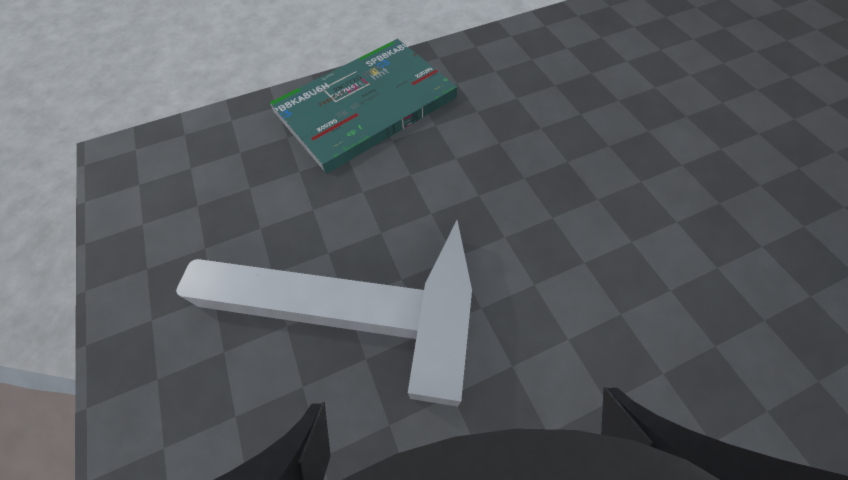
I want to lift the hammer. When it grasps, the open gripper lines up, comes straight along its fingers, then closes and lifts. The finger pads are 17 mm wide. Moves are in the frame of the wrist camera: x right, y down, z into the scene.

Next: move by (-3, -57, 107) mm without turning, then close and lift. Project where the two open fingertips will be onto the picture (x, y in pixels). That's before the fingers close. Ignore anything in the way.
(370, 233) and (508, 226)

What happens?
The fingers miss it, and close on air.
